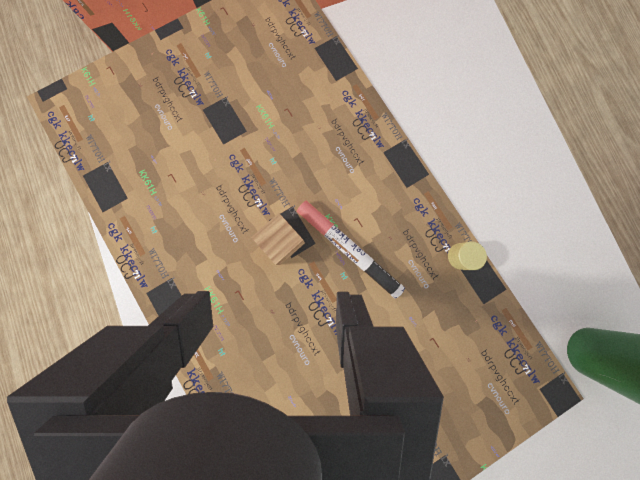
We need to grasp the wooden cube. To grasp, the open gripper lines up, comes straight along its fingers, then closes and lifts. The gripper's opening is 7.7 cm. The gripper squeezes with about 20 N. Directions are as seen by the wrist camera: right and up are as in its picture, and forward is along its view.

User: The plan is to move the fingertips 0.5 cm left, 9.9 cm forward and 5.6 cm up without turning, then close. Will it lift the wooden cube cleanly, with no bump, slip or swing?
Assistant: Yes

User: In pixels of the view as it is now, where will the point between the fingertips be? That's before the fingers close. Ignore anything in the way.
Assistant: (287, 227)
